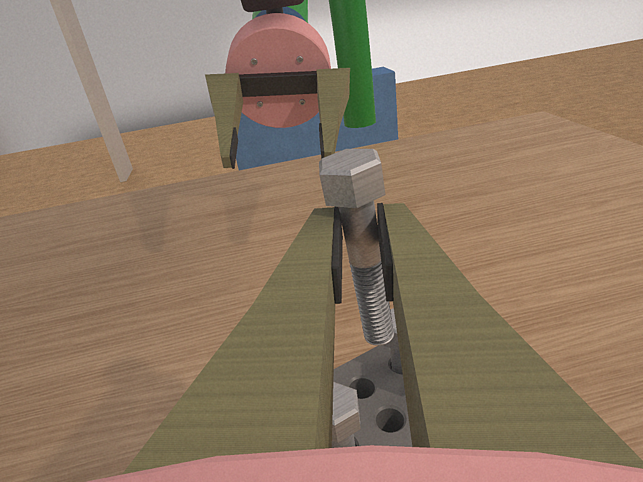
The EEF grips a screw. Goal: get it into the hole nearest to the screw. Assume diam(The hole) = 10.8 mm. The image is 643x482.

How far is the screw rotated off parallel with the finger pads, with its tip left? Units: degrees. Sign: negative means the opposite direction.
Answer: -6

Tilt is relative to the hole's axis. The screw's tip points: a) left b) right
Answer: b

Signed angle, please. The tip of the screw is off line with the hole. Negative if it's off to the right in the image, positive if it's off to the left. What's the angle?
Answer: -3°

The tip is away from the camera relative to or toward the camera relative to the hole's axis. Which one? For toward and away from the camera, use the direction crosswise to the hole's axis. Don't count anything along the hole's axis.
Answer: toward

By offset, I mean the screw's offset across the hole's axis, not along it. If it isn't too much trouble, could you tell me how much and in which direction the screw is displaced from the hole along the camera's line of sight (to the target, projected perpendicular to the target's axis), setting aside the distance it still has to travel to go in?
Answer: 3.1 mm toward the camera

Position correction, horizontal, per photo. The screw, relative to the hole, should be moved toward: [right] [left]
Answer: Right

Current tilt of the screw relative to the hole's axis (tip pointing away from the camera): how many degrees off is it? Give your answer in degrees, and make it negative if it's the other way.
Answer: 1
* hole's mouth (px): (389, 418)
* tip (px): (379, 335)
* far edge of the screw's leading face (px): (378, 325)
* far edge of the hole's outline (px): (388, 406)
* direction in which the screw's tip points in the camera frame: [0.19, 0.84, 0.50]
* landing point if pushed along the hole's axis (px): (387, 425)
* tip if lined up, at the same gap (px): (382, 328)
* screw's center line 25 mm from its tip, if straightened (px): (373, 272)
